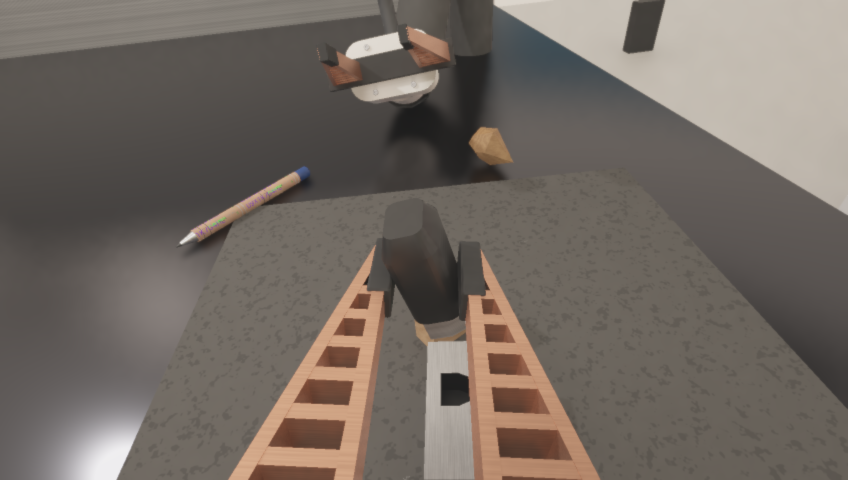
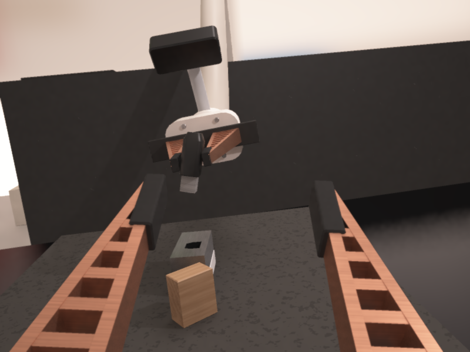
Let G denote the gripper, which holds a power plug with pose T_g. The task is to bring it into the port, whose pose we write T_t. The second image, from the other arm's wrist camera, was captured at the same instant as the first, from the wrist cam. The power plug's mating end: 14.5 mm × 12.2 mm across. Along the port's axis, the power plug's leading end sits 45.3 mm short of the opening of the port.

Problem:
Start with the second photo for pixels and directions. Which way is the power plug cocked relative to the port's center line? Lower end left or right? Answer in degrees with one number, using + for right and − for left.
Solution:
-13.5

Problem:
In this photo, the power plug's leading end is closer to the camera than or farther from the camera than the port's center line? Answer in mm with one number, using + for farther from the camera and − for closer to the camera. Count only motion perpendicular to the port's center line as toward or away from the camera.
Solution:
1.5

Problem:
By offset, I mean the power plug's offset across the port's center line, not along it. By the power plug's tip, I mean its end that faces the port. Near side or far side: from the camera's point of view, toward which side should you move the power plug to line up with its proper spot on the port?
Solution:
Near side

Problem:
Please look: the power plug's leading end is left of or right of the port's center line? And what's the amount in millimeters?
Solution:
right, 1.6 mm

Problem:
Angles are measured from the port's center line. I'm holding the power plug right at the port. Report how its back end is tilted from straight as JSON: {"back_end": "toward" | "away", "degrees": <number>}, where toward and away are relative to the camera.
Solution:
{"back_end": "away", "degrees": 3.5}

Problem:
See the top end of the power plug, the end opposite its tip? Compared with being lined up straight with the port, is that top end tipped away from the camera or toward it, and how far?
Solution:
Away from the camera, 3.5 degrees.
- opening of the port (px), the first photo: (455, 388)
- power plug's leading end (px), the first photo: (448, 318)
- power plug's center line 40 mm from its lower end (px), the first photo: (411, 236)
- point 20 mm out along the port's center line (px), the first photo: (454, 359)
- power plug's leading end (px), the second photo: (188, 191)
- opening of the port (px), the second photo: (193, 245)
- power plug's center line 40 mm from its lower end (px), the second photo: (194, 141)
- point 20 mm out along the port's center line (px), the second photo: (190, 222)
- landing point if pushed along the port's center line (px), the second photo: (194, 244)
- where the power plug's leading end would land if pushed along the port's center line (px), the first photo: (452, 392)

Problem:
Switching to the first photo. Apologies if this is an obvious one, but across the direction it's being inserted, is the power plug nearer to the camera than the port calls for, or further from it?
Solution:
nearer

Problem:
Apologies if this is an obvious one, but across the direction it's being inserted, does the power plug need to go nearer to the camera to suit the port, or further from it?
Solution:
further
